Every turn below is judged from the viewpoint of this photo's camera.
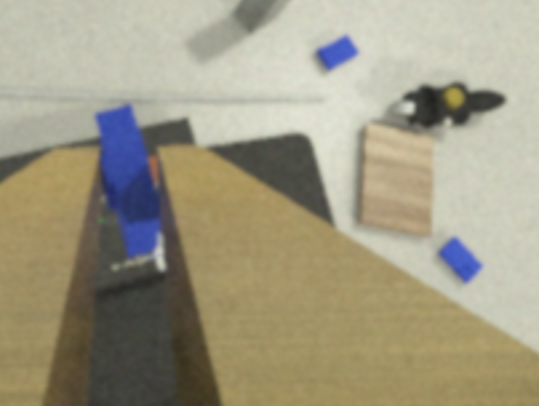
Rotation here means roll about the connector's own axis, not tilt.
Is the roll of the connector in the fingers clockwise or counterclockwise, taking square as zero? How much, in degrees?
Counterclockwise, 15 degrees
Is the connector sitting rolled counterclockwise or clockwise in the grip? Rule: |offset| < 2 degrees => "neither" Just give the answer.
Counterclockwise
